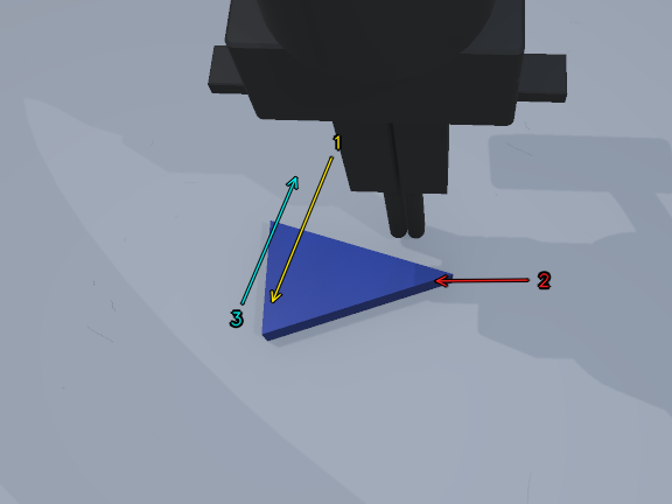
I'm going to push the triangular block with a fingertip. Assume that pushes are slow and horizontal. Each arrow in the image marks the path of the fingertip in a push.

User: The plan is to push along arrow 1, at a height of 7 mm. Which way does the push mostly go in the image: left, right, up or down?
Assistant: down

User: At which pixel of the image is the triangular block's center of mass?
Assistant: (330, 279)

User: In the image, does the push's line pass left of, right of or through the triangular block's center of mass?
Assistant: Left of it

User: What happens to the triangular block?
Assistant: It slides, and turns counterclockwise by about 50° (seen from above).
